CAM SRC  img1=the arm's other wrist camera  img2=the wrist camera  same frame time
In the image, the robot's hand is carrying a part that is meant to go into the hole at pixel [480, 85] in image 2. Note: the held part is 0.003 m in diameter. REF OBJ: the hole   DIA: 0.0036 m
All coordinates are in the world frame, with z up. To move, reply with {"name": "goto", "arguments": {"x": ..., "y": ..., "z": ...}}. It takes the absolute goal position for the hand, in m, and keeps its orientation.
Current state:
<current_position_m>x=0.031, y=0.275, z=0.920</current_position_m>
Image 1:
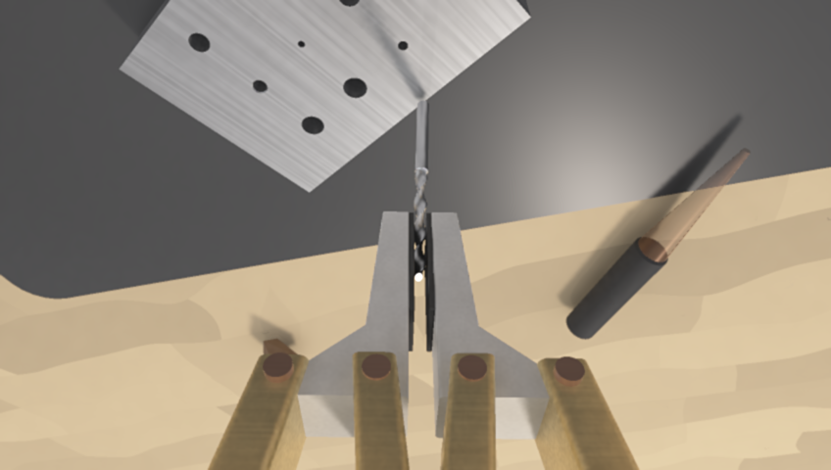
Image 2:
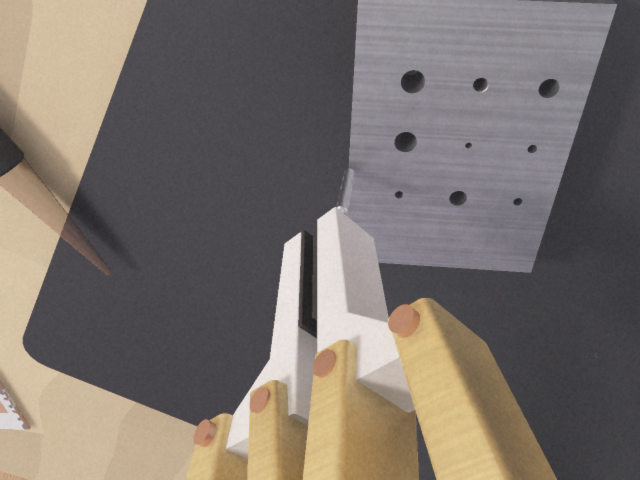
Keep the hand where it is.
{"name": "goto", "arguments": {"x": 0.031, "y": 0.275, "z": 0.920}}
